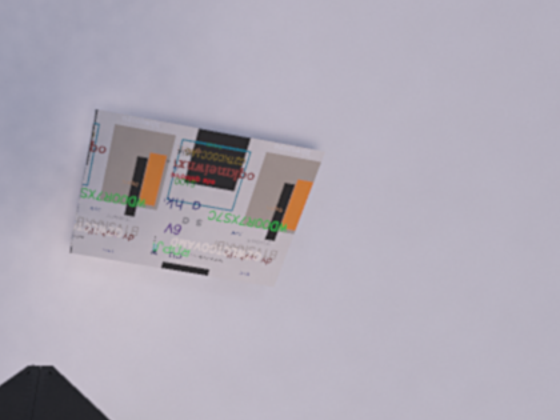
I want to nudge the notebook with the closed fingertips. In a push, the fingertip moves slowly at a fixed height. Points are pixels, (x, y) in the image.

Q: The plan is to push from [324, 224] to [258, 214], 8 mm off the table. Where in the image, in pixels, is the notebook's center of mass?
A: [189, 202]

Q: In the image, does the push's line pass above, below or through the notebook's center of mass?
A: Through it

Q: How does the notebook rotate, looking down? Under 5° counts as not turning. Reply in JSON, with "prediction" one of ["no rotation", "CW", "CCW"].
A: {"prediction": "no rotation"}
